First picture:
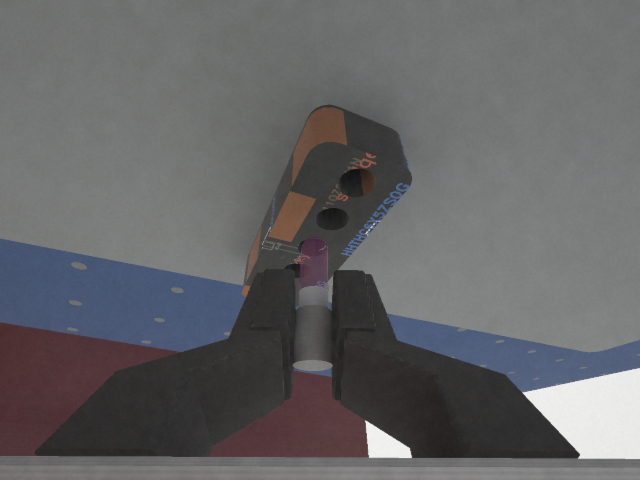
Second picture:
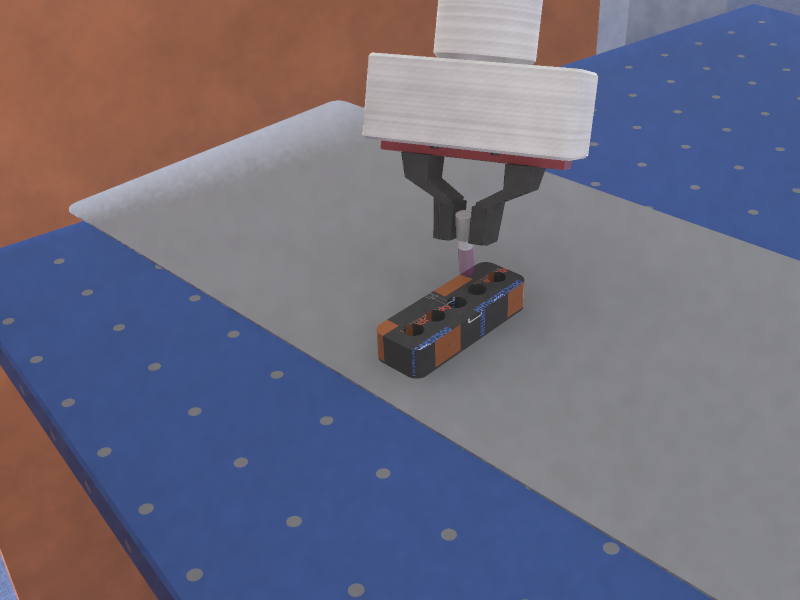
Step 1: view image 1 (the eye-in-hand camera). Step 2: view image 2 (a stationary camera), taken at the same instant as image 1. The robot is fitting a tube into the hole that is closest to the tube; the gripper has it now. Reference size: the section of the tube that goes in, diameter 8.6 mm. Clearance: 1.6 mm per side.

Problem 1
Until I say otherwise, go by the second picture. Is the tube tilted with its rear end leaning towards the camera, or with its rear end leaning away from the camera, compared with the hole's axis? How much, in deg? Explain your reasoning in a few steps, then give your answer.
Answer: If it were straight, the tube would be seen about 58° from end-on
It's seen about 57° from end-on
Its rear end leans 58 - 57 = 1° towards the camera, so its tip points away from the camera
=> Towards, 1°
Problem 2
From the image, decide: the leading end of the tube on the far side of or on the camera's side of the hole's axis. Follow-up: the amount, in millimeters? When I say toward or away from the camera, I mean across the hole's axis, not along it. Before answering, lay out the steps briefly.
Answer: The second picture: tip at (466, 275), hole at (476, 289)
The first picture: tip at (314, 239), hole at (332, 219)
Let g be the gap along the axis, d the offset away from the second picture's camera, and s the offset to the right in the second picture
s ≈ -6.0 mm
In the second picture it looks 8.0 mm out along the axis: 0.84 g + 0.54 d = 8.0
In the first picture it looks 6.3 mm out along the axis: 0.75 g - 0.65 d - 0.15 s = 6.3
Solving: g = 8.5 mm, d = 1.5 mm
=> Far side, 1.5 mm
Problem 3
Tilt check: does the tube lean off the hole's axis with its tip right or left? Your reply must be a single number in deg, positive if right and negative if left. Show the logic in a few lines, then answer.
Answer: Tip at (466, 275)
30 mm back along its center line: (465, 230)
If it were straight, that would be at (466, 230)
The difference has a component of 1.4 px left
At about 1.78 px/mm, that's 1.4 / 1.78 = 0.8 mm
Its rear end leans asin(0.8 / 30) = 2° that way, so its tip points right
=> +2
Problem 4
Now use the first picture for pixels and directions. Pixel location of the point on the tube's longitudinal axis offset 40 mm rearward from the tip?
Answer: (312, 364)
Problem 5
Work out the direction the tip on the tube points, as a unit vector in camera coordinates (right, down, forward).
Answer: [0.00, -0.81, 0.59]
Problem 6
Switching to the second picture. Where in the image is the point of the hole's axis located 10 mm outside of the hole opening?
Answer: (476, 274)
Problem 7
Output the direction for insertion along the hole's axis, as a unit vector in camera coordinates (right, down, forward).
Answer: [0.04, 0.84, 0.55]
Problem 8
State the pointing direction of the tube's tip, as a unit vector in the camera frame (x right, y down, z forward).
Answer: [0.06, 0.82, 0.56]
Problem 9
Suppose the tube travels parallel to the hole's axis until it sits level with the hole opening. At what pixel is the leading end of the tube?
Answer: (466, 287)
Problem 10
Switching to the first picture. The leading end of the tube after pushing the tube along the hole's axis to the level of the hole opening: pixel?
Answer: (314, 220)
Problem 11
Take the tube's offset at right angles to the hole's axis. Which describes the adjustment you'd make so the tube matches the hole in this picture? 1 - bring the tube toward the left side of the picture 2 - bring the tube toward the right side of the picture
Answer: 2
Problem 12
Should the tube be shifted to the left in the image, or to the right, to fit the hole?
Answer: It should be shifted to the right.
